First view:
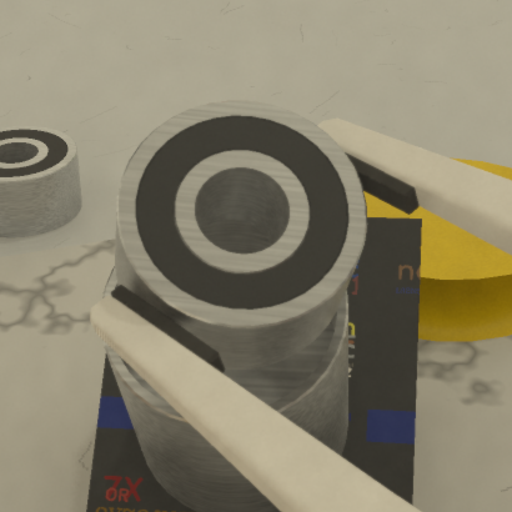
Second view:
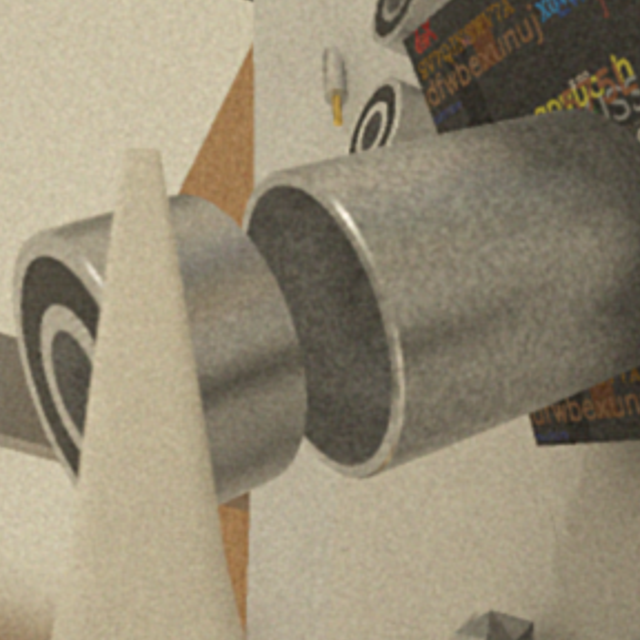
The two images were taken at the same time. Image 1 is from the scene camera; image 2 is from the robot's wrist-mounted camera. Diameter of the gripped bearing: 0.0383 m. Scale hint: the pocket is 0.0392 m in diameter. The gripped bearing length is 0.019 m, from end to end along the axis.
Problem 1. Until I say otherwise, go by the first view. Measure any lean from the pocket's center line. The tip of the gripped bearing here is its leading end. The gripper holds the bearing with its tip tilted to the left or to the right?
The tip is tilted to the left.
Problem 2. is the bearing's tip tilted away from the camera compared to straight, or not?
yes
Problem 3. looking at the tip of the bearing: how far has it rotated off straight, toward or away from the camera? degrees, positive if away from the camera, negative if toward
+5°
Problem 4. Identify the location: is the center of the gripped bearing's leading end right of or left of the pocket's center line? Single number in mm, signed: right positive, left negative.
2.8
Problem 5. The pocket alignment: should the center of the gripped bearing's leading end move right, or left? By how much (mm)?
left, 2.8 mm
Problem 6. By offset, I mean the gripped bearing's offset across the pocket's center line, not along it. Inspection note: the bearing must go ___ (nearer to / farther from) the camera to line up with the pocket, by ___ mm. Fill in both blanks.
Nearer to, 1.3 mm
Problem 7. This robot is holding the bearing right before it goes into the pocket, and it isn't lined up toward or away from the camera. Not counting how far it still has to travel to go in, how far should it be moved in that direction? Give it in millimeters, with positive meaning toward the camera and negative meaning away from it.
+1.3 mm
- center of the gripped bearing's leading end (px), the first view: (231, 260)
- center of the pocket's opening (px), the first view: (222, 309)
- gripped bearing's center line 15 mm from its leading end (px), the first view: (239, 220)
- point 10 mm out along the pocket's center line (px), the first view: (218, 283)
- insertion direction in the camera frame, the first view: [0.14, 0.40, 0.91]
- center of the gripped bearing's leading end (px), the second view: (210, 341)
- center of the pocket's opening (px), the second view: (310, 327)
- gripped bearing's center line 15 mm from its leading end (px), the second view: (106, 378)
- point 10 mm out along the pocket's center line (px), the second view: (243, 348)
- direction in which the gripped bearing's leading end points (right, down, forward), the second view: [0.86, -0.29, 0.41]
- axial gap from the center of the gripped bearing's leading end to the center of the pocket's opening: 14.9 mm
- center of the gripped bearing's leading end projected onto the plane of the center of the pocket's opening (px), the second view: (313, 311)
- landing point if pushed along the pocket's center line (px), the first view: (237, 300)
